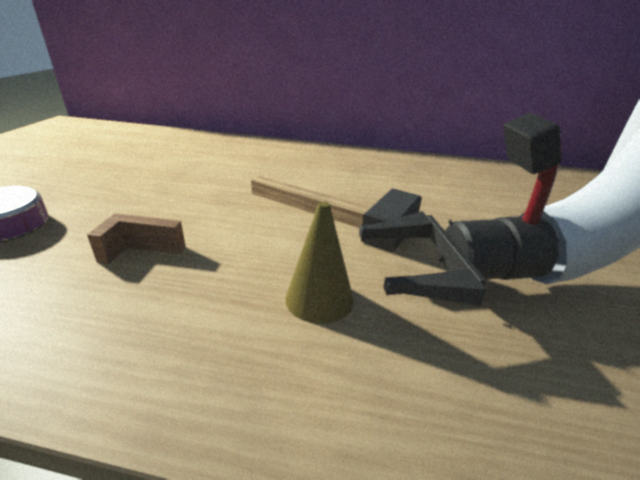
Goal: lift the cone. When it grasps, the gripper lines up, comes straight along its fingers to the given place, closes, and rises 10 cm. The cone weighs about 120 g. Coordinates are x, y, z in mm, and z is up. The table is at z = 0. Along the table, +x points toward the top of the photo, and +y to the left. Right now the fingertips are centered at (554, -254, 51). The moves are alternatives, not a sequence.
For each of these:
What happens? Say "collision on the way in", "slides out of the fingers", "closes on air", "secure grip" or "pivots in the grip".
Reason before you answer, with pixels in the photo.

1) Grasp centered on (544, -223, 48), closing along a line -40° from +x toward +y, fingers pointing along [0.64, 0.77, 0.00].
Open fingertips: (309, 284) and (361, 247)
Their height above the table: 48 mm
Way in: clear.
The fingers overlap it by 5 mm from their tips.
They meet a corner or a slope.
That's too steep for friction to hold.
Answer: slides out of the fingers

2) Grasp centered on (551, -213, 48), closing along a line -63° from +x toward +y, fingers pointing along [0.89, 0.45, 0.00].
Open fingertips: (288, 269) and (361, 250)
Their height above the table: 48 mm
Way in: clear.
The fingers overlap it by 18 mm from their tips.
Width at the pads: 41 mm
Once gripped, the pads press on it about 20° from head-on.
Weight: about 120 g
Center of mass: (320, 274)
The pads can hold that.
Answer: secure grip

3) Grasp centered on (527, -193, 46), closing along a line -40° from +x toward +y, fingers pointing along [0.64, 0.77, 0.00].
Open fingertips: (271, 299) and (330, 259)
Their height above the table: 46 mm
Way in: a finger hits the cone at (344, 269).
Answer: collision on the way in
